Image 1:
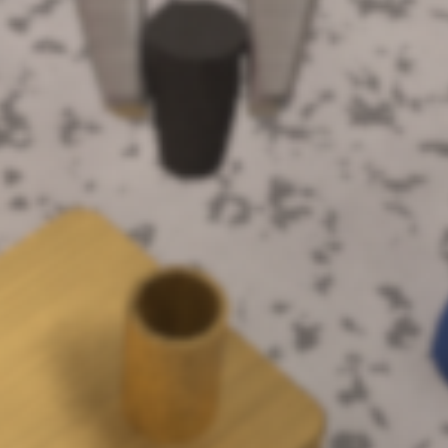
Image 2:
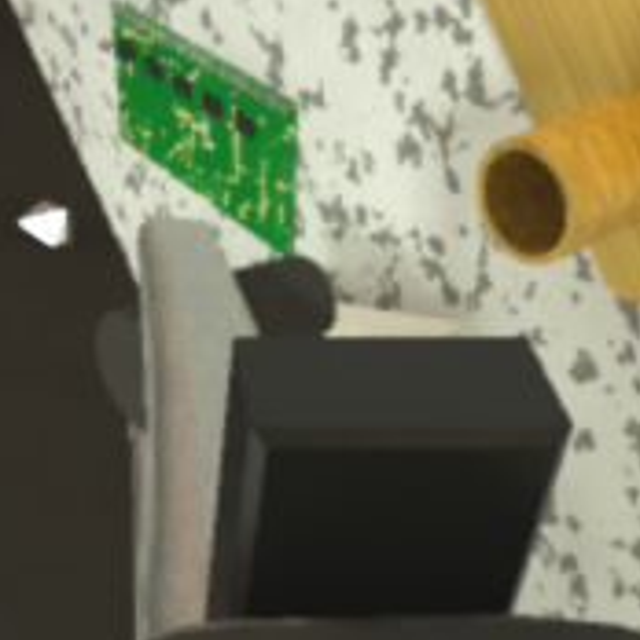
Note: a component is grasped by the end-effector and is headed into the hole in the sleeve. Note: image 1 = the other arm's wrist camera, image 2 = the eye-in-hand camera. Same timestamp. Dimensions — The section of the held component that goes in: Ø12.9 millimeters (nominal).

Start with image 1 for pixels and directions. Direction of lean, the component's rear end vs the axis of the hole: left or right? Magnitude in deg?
left, 2 deg
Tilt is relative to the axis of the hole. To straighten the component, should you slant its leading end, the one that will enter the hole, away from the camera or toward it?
away
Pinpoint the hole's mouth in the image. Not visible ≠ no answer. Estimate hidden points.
(178, 305)
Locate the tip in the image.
(191, 158)
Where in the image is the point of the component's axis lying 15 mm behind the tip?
(195, 78)
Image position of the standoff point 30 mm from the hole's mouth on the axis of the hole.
(189, 178)
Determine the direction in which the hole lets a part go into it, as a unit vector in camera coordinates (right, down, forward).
[-0.04, 0.70, 0.72]
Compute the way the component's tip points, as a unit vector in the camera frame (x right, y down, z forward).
[-0.02, 0.76, 0.65]
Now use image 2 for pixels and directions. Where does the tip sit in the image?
(306, 294)
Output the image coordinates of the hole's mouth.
(523, 203)
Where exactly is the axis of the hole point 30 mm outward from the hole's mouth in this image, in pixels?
(333, 281)
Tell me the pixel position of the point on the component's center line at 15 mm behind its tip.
(202, 344)
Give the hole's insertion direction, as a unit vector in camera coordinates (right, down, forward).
[0.83, -0.36, 0.43]
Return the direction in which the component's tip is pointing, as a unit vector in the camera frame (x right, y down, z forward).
[0.78, -0.38, 0.50]
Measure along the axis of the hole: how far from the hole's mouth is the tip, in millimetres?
34.0 mm
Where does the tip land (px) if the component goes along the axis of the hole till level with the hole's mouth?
(524, 204)
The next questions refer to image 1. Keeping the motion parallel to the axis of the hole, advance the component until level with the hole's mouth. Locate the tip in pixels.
(178, 304)
